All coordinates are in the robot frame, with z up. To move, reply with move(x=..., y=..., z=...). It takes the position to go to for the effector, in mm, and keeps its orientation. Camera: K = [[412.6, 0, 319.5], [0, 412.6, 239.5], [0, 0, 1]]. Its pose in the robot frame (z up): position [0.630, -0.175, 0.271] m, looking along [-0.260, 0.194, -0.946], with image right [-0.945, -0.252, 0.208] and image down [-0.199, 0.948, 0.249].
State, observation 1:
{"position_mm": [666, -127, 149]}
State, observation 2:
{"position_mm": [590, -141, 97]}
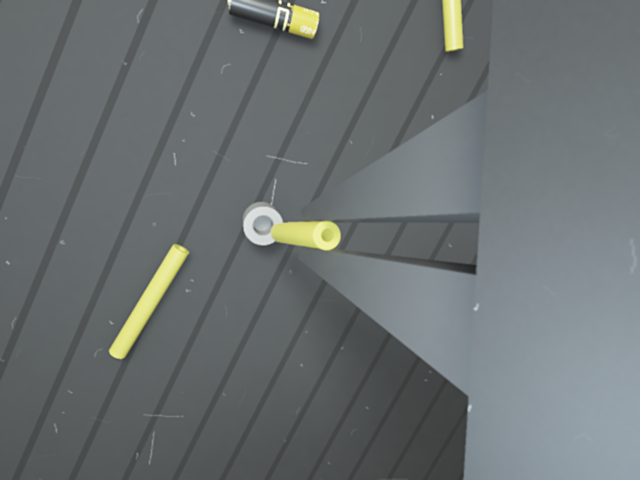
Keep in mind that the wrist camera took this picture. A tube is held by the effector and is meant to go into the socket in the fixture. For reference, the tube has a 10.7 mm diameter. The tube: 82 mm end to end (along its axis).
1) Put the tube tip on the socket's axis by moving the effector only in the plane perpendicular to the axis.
move(x=597, y=-137, z=97)
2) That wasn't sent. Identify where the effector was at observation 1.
[666, -127, 149]
